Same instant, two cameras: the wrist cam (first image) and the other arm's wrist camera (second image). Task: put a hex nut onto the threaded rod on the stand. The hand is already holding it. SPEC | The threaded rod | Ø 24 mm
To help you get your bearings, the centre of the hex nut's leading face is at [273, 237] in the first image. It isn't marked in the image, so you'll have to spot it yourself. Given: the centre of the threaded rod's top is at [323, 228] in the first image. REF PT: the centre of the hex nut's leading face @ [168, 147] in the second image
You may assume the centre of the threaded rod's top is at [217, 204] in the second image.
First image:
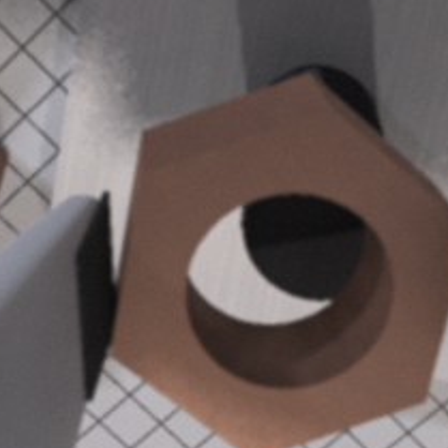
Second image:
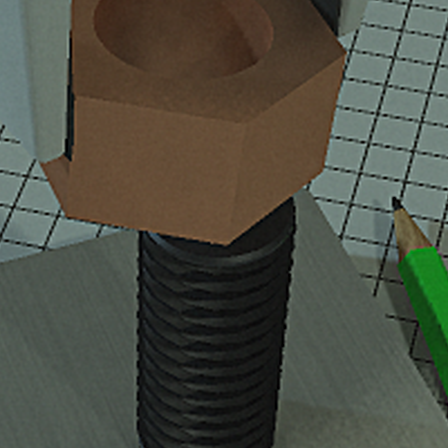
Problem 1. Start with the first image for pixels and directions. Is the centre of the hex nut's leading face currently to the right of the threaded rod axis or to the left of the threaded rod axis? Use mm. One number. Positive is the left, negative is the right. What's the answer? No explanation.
6.8

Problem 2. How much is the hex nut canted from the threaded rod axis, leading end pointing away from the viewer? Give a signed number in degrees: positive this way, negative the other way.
1.1

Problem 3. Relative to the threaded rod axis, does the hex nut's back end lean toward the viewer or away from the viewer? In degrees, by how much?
toward, 1.1°

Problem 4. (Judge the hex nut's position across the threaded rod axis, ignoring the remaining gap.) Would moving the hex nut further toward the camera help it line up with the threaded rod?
No

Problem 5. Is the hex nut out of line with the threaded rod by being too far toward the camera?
Yes
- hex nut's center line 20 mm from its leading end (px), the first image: [290, 292]
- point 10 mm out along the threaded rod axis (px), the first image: [325, 253]
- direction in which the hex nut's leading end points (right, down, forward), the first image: [-0.11, -0.36, 0.93]
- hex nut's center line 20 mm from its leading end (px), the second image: [183, 27]
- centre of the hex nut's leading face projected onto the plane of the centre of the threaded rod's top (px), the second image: [167, 209]
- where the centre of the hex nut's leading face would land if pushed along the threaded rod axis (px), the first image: [274, 207]
